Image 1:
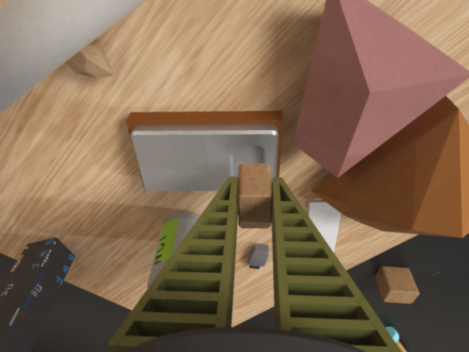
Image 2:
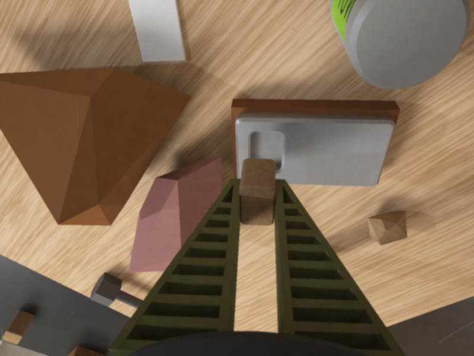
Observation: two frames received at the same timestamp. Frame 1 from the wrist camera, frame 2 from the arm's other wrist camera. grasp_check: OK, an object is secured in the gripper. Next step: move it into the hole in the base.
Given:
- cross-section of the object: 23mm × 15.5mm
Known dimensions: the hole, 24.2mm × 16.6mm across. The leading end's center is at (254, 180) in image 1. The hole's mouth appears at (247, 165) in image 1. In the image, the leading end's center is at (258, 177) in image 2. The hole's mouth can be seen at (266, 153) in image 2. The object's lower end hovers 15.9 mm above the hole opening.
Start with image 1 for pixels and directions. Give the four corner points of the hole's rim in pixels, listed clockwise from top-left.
(231, 147), (263, 147), (262, 182), (232, 182)
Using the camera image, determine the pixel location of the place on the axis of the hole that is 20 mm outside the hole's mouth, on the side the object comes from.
(247, 190)
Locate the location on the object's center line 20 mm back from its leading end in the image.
(255, 210)
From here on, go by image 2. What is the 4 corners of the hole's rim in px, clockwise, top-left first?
(250, 132), (283, 133), (281, 172), (250, 171)
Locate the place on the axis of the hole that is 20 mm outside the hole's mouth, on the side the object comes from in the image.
(265, 177)
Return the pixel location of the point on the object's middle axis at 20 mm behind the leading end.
(257, 204)
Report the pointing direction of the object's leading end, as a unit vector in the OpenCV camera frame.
[0.08, -0.59, 0.80]
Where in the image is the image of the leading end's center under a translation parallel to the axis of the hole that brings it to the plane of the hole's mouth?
(259, 158)
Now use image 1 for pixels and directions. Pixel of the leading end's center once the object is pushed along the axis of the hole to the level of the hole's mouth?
(253, 160)
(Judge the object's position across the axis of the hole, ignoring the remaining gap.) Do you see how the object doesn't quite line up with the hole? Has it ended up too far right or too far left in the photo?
It's ended up too far right.
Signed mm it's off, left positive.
-3 mm
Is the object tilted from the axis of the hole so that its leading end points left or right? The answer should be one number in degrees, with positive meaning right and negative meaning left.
0
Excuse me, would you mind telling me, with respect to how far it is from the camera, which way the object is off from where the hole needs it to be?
Too near the camera
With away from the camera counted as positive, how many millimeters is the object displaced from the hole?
-3 mm
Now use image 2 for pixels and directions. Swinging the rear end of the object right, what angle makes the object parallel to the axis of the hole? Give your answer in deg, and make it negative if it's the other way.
0
